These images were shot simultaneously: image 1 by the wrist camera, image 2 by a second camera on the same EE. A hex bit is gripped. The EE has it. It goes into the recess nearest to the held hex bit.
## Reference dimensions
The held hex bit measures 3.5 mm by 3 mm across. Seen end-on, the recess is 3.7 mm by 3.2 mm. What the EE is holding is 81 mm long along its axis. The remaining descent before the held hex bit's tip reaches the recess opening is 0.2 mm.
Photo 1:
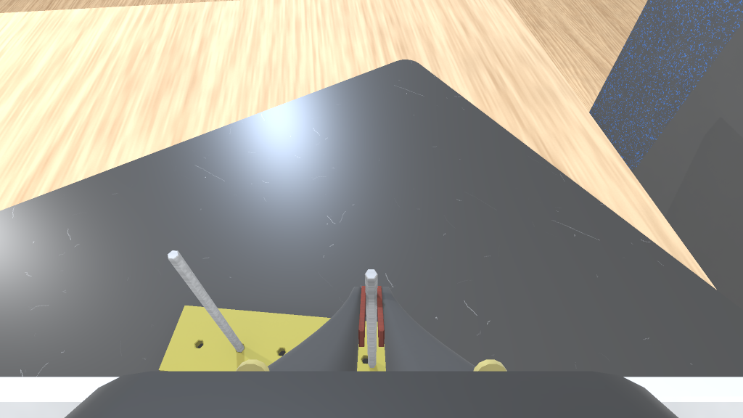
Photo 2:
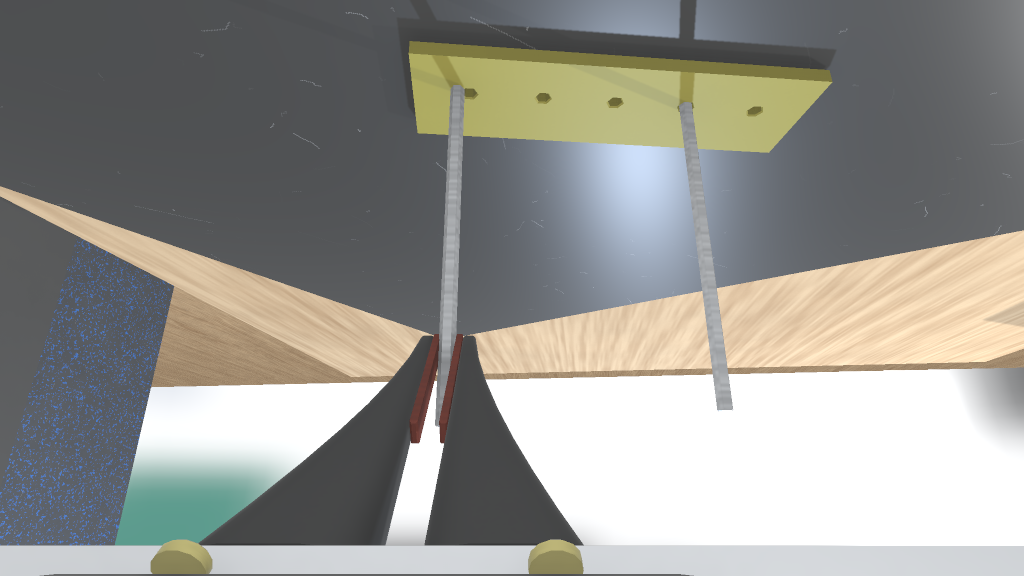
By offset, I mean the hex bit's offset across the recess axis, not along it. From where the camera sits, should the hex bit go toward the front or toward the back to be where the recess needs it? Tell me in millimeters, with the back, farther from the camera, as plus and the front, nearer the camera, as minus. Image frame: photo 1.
+2.1 mm

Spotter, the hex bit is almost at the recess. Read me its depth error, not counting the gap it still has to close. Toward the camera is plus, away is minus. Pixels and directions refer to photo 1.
+2.1 mm

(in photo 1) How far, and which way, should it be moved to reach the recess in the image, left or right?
2.7 mm left

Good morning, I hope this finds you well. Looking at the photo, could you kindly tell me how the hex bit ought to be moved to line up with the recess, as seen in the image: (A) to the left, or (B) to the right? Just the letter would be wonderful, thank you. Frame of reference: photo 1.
A

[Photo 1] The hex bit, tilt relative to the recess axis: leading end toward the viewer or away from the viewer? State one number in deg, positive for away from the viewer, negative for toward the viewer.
1

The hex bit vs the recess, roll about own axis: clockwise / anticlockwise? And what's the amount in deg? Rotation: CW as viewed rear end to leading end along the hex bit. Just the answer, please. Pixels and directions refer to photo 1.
5° anticlockwise

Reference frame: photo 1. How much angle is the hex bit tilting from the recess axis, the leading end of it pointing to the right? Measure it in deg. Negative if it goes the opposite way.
0

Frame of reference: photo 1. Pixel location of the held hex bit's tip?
[372, 364]

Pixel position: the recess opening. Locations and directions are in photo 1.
[365, 359]

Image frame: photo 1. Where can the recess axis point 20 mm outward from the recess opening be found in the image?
[365, 342]

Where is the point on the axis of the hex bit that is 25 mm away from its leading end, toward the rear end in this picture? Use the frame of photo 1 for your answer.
[371, 344]

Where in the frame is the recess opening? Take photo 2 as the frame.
[469, 93]

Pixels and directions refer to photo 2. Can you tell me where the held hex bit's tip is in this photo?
[457, 88]

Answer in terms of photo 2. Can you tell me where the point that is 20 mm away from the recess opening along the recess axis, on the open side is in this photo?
[466, 162]

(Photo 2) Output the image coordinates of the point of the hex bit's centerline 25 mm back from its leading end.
[454, 176]

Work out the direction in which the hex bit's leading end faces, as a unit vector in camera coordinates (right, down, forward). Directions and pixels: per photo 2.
[0.00, -0.93, 0.37]

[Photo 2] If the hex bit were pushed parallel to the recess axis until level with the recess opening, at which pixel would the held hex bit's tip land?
[457, 88]

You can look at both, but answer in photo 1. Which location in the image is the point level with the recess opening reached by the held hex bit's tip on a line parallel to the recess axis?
[372, 364]
